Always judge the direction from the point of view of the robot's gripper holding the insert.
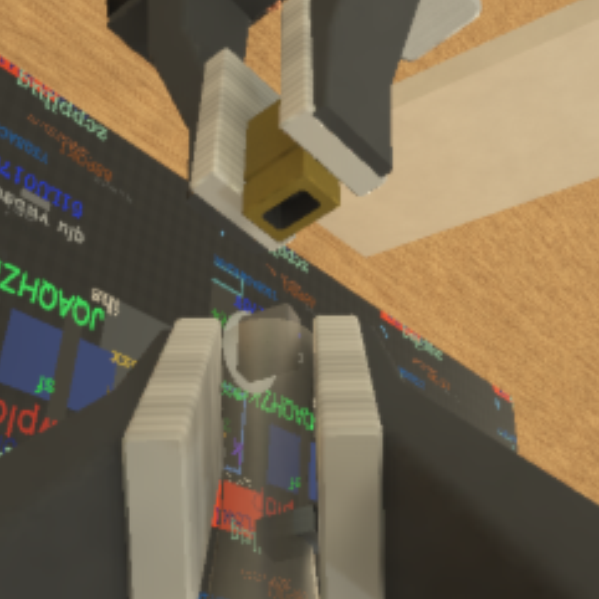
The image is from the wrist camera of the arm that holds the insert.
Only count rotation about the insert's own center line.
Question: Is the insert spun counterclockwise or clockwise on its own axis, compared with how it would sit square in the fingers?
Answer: Counterclockwise

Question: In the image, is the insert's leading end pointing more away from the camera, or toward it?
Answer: Away

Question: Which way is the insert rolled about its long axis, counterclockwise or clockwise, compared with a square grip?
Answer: Counterclockwise
